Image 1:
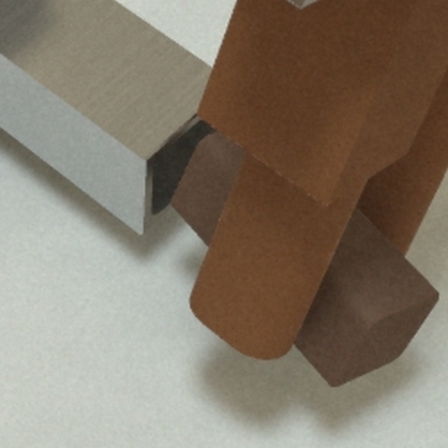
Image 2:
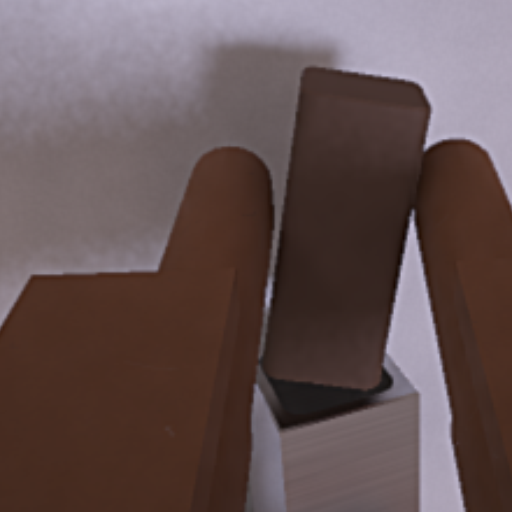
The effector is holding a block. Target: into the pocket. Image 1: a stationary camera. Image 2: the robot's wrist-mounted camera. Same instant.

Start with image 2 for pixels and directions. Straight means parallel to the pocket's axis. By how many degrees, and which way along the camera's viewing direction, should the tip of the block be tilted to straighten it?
5° away from the camera

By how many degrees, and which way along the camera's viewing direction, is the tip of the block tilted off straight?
5° toward the camera

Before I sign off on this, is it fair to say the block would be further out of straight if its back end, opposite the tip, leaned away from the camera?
Yes

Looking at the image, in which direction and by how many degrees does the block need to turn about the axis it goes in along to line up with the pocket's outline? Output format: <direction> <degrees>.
counterclockwise 21

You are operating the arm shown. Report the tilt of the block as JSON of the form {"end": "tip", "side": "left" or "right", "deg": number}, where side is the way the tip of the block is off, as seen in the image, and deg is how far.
{"end": "tip", "side": "left", "deg": 11}

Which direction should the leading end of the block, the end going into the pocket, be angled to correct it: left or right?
right

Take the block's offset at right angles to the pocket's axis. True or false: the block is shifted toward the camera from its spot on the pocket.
True

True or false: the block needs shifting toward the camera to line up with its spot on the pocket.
False
